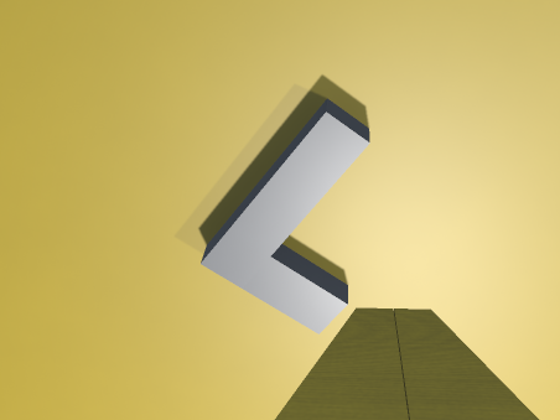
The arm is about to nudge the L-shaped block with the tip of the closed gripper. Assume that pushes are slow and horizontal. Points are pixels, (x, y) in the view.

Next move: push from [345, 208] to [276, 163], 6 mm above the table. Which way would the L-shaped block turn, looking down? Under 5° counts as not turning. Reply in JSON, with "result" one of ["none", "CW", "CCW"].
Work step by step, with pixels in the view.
In the view, it goes mostly left.
The center of mass is at [287, 227].
The push's line passes above the center of mass.
Pushing left, above the center of mass, turns it counterclockwise.
Answer: {"result": "CCW"}
